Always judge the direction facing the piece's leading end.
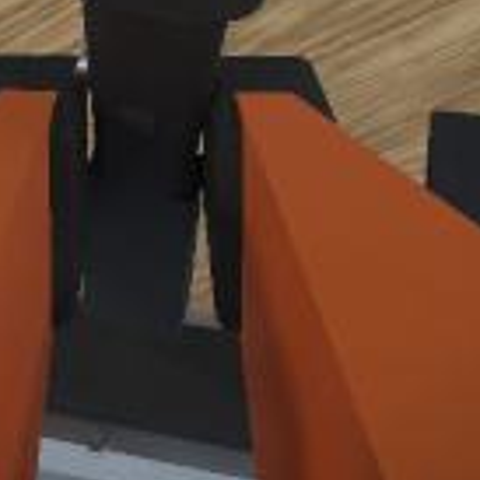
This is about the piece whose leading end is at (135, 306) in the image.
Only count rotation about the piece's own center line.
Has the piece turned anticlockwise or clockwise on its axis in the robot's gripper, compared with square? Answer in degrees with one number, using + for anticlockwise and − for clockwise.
15

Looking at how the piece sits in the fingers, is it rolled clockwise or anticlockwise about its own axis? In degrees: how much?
15 degrees anticlockwise
